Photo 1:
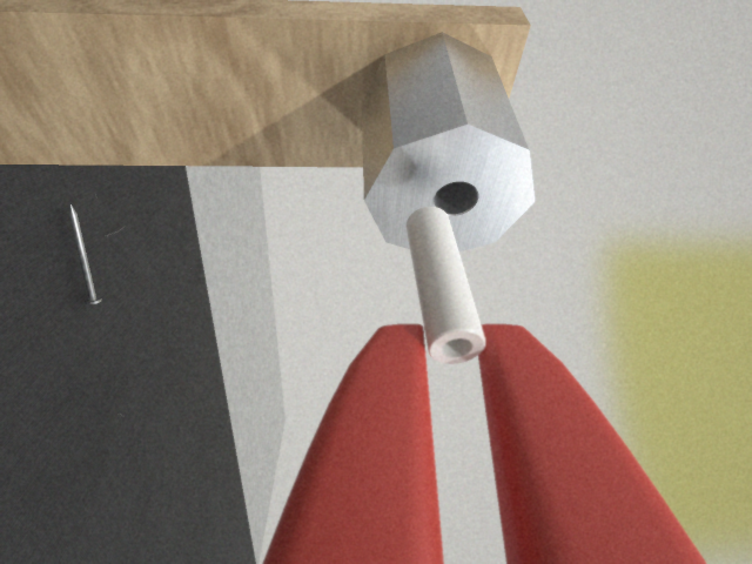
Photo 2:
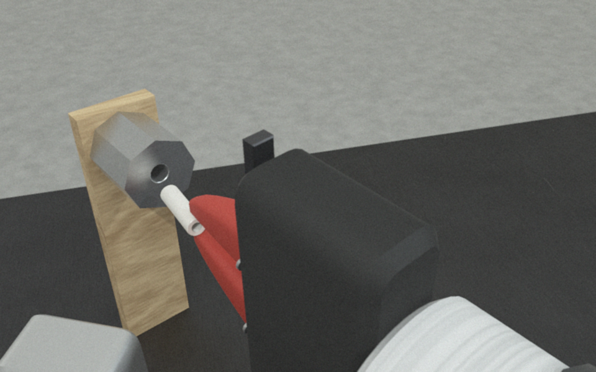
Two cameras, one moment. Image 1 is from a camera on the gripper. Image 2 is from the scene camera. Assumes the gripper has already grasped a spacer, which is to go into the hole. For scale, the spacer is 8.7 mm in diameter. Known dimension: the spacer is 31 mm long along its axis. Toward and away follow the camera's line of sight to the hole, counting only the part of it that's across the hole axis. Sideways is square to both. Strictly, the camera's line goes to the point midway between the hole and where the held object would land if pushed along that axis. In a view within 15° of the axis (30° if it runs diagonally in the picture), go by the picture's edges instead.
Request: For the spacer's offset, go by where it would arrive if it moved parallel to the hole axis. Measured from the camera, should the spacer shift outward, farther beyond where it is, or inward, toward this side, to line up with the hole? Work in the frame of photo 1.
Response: Outward

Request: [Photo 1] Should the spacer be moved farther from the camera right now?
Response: Yes

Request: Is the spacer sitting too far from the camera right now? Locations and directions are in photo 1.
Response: No

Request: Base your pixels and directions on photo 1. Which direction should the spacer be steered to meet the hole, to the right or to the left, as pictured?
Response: It should be steered to the right.

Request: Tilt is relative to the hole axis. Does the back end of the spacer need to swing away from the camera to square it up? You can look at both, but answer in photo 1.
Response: Yes

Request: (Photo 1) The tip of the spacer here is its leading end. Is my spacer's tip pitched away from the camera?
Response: Yes.

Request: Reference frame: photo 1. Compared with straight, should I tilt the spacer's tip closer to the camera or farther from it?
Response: Closer to the camera.

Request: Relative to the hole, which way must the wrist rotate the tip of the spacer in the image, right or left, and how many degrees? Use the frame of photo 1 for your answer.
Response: Right, 4 degrees

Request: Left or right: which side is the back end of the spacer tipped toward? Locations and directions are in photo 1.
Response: Right
